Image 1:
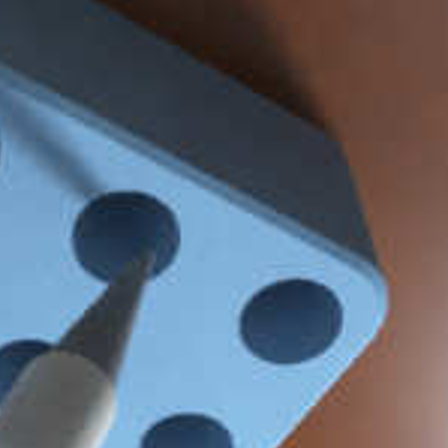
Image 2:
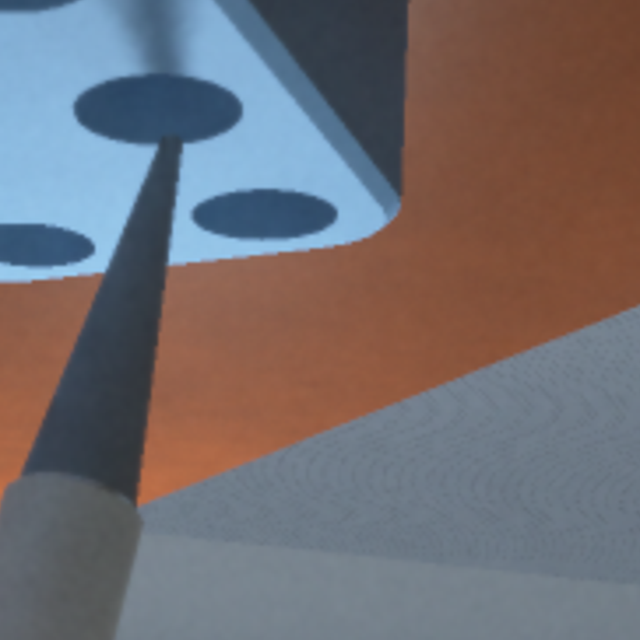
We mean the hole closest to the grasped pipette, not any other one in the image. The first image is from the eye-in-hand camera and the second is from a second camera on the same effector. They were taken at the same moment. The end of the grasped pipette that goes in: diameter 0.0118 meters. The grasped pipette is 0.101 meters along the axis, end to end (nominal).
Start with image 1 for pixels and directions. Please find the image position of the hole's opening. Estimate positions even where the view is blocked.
(125, 239)
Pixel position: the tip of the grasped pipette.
(147, 255)
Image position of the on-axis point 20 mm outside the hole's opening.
(128, 311)
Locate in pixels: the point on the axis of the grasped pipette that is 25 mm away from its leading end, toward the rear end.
(104, 330)
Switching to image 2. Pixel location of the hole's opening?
(157, 111)
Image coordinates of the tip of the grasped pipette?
(172, 141)
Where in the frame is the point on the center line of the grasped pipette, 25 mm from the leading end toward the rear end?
(117, 343)
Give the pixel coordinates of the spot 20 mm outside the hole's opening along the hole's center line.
(146, 297)
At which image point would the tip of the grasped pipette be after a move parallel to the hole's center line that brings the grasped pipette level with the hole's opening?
(173, 126)
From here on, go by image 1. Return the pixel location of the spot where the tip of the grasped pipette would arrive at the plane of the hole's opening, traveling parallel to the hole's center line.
(146, 249)
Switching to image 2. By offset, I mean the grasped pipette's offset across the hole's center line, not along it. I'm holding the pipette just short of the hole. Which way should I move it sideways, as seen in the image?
Left.
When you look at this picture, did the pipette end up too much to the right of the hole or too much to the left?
right
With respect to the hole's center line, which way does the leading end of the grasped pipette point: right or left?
Right
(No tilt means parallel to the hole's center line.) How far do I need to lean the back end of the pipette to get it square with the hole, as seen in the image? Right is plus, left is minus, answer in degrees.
10°
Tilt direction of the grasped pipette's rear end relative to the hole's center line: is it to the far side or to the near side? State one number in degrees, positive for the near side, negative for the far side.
14
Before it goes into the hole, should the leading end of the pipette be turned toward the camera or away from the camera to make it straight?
toward
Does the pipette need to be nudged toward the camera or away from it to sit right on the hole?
Toward it
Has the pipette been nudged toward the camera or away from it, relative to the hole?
Away from it
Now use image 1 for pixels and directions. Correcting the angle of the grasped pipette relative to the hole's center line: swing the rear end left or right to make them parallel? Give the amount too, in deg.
16° right
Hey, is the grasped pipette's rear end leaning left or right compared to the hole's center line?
Left
